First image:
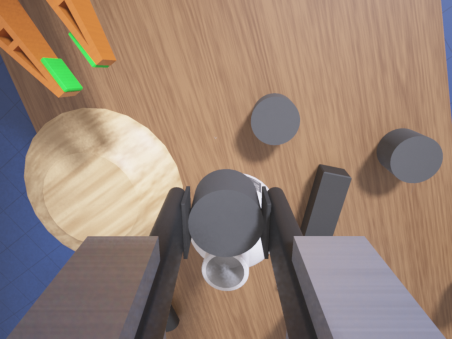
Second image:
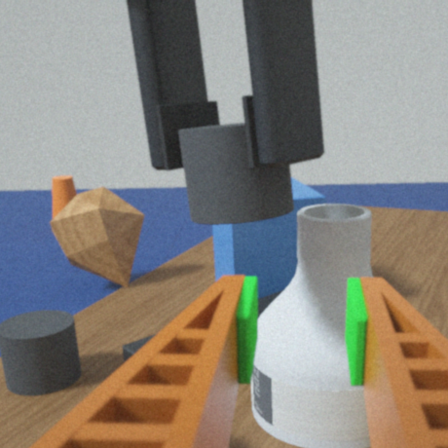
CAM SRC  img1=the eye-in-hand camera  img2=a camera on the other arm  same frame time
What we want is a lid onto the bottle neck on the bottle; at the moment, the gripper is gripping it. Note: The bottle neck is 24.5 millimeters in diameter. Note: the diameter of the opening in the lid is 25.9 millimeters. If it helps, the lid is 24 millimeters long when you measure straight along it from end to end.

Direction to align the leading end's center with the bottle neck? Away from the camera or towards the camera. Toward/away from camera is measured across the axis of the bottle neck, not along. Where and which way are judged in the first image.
Away
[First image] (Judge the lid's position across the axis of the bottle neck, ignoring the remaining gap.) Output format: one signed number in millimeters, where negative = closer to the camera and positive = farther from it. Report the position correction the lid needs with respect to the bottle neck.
43.8
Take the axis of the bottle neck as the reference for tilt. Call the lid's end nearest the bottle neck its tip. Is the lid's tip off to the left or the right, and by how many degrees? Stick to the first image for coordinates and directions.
The left, 6°
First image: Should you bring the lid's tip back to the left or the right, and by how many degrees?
The right, 6°
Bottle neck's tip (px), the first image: (224, 271)
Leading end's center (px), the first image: (226, 198)
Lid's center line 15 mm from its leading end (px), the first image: (226, 213)
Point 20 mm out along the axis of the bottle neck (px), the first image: (220, 298)
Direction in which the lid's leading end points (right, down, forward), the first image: [0.00, -0.32, 0.95]
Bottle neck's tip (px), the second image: (334, 211)
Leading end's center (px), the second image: (242, 214)
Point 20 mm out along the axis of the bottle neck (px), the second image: (334, 150)
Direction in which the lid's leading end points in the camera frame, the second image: [0.09, 0.96, 0.27]
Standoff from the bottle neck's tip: 8.0 mm
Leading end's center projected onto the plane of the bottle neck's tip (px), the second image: (244, 242)
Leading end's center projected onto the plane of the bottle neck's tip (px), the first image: (227, 192)
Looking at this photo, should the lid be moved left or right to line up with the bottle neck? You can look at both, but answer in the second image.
It should be moved right.
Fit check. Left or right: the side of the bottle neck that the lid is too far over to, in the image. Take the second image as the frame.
Left
